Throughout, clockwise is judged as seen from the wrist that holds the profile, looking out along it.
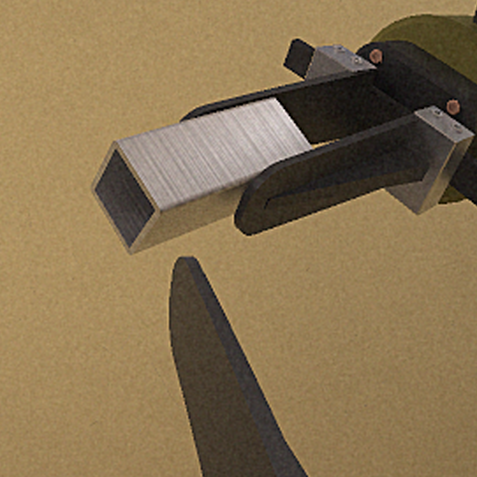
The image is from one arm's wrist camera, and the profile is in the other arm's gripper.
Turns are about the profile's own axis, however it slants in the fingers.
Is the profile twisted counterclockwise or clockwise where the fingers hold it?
counterclockwise
